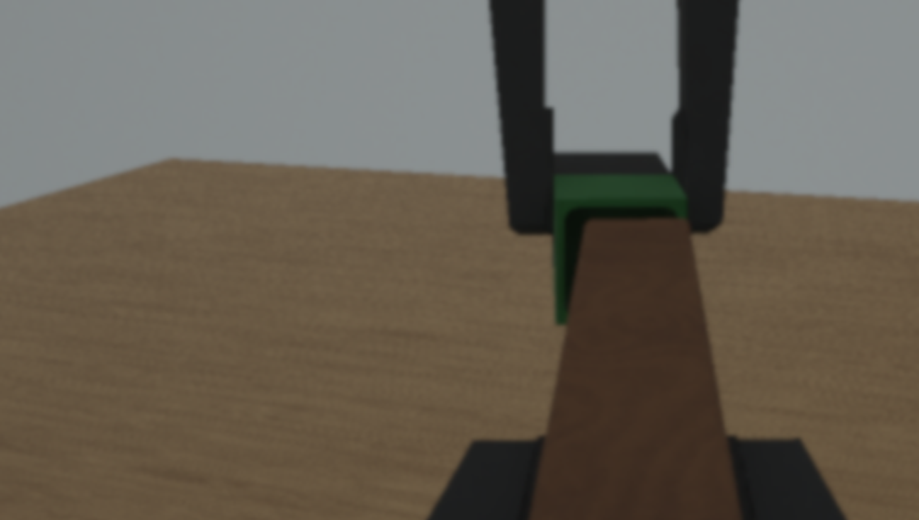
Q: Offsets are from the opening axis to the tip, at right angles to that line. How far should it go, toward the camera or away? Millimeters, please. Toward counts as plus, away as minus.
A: +0.7 mm
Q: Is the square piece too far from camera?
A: Yes
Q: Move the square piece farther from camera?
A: No
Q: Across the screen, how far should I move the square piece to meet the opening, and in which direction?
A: 2.3 mm to the left
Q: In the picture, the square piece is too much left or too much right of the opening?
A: Too much right
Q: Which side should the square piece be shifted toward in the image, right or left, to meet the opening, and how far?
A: Left, 2.3 mm
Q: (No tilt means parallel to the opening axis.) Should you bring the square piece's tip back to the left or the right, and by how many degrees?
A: The left, 5°
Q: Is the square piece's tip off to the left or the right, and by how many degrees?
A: The right, 5°
